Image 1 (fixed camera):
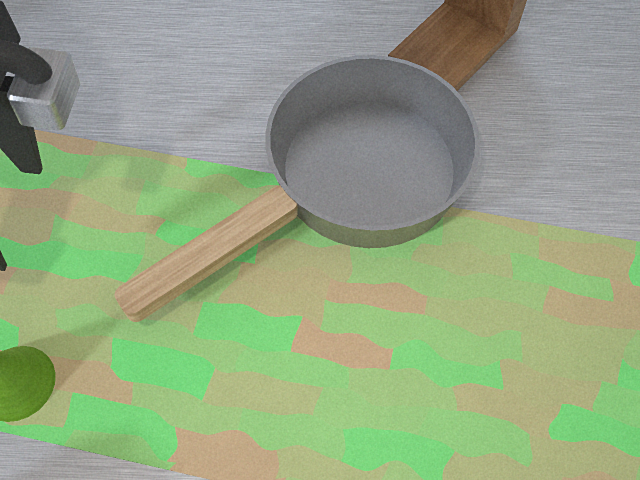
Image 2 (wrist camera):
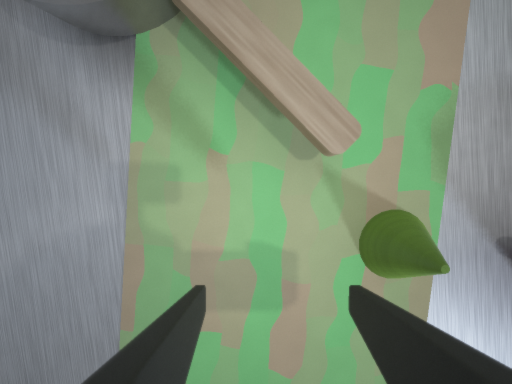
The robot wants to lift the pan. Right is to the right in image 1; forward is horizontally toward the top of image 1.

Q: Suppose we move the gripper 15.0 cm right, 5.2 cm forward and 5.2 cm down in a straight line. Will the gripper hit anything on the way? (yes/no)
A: yes
